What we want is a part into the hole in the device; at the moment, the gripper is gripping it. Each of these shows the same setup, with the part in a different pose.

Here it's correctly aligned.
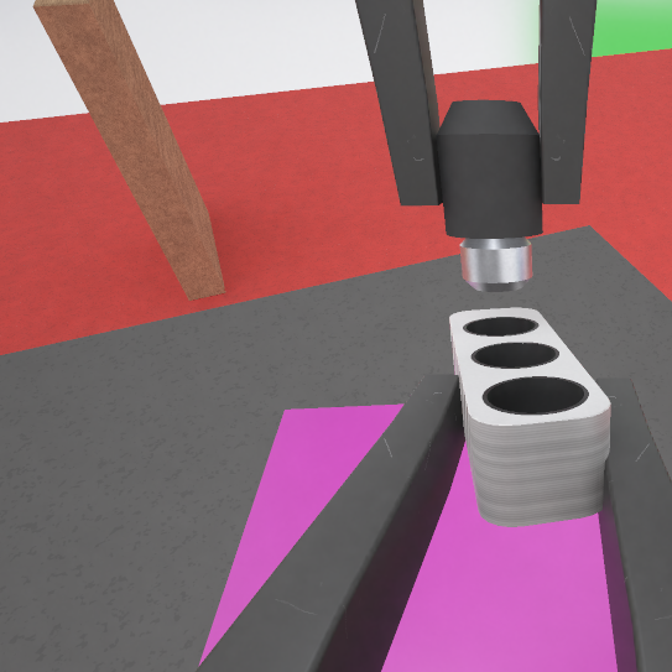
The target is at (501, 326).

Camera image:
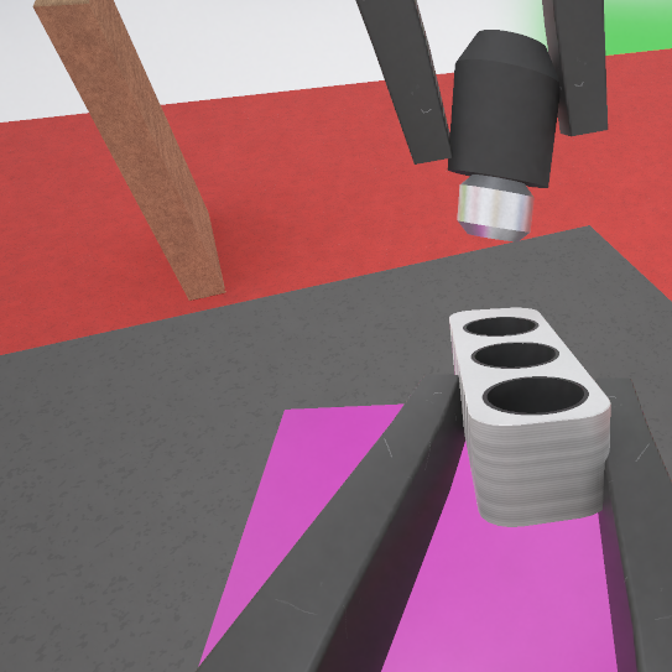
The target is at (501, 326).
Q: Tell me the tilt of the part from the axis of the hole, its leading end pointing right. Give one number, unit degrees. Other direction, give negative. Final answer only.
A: -10
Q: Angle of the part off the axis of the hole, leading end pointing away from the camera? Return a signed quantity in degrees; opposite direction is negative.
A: -5
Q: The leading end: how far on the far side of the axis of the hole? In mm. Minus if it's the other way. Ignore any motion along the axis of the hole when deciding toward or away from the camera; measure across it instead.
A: -3
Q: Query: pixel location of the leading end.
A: (493, 237)

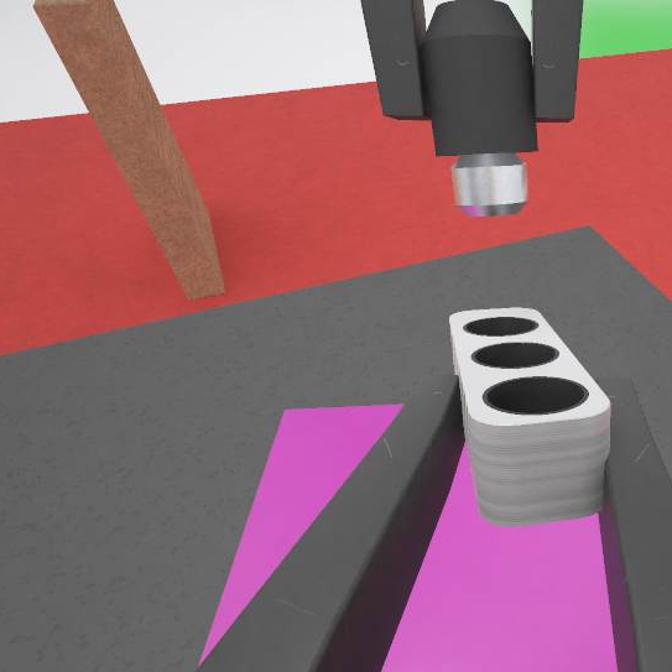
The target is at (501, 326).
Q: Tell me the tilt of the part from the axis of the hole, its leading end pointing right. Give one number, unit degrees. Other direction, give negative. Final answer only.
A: 2
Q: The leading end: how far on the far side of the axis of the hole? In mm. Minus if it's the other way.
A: 0
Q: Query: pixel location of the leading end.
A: (493, 214)

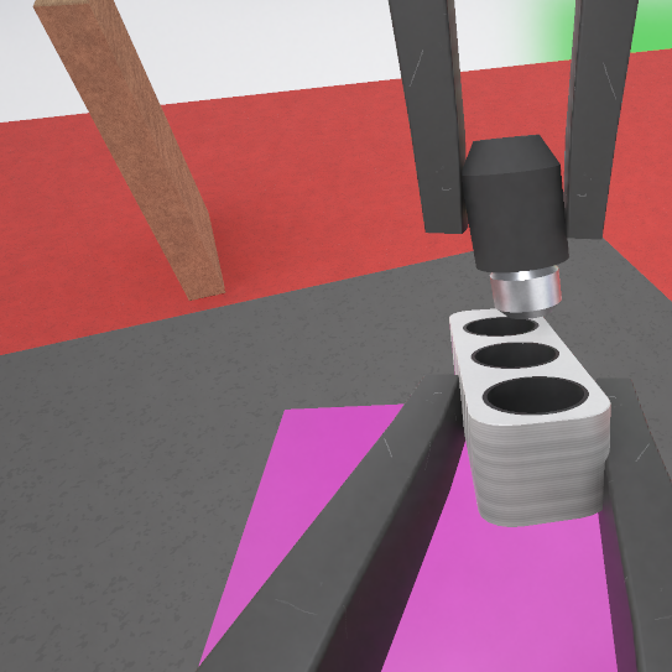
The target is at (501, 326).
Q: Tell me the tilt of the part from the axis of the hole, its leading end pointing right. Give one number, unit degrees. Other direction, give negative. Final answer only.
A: 5
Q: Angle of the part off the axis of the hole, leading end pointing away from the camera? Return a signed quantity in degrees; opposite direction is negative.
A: 3
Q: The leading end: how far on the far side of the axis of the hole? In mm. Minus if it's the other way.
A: 1
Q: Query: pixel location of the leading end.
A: (529, 312)

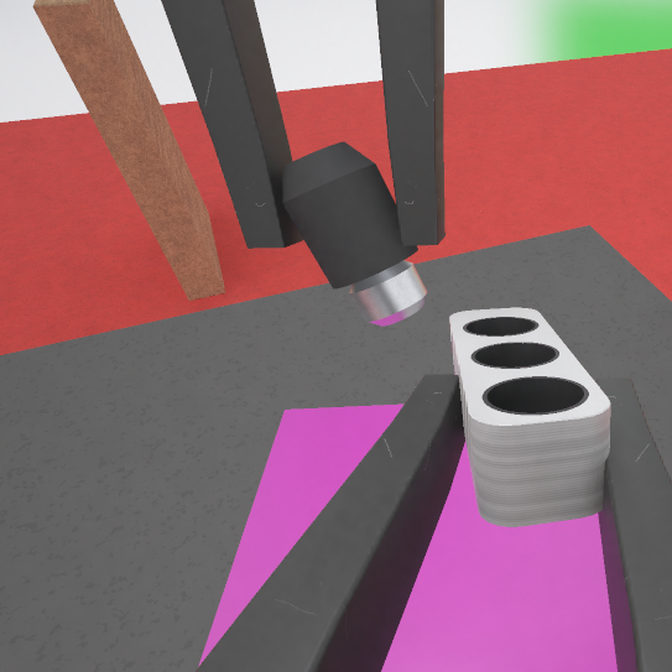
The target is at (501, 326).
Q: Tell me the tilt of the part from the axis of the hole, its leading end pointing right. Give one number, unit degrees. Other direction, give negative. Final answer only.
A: 21
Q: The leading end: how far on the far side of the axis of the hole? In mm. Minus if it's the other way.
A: 9
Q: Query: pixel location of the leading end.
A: (401, 315)
